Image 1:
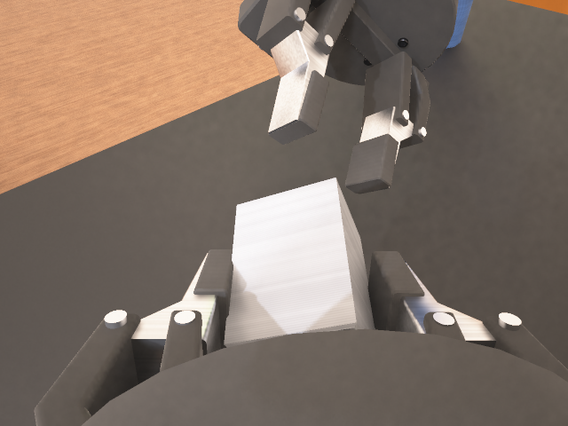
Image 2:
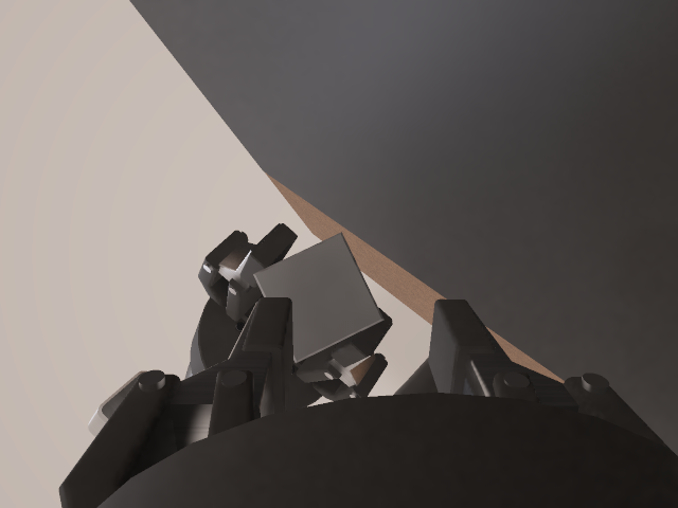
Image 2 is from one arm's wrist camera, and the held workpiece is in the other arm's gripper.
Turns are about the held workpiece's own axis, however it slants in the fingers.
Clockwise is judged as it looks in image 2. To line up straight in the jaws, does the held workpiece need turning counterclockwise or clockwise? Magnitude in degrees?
23 deg counterclockwise

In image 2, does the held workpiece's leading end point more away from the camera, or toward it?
Toward

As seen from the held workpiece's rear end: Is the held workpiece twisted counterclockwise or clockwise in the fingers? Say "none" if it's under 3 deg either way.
Counterclockwise

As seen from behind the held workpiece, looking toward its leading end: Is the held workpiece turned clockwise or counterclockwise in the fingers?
Counterclockwise
